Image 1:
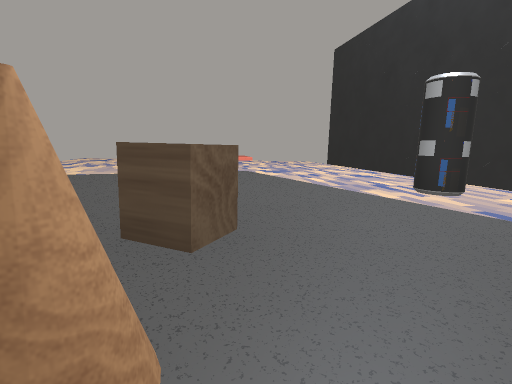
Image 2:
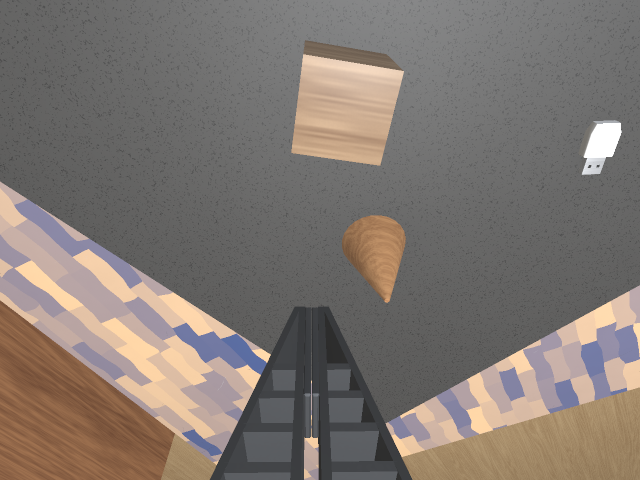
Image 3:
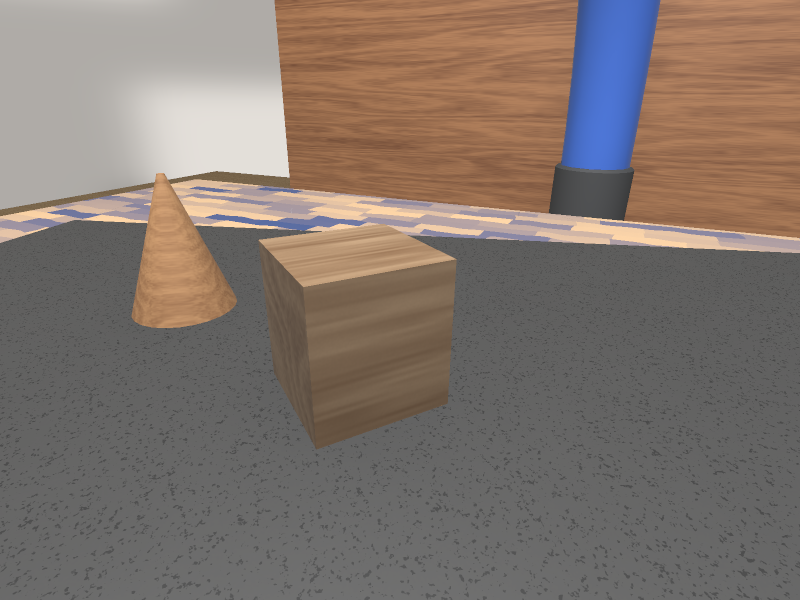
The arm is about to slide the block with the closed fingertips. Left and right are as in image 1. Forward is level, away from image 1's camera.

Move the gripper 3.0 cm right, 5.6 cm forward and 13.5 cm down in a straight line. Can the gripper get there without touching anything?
No.
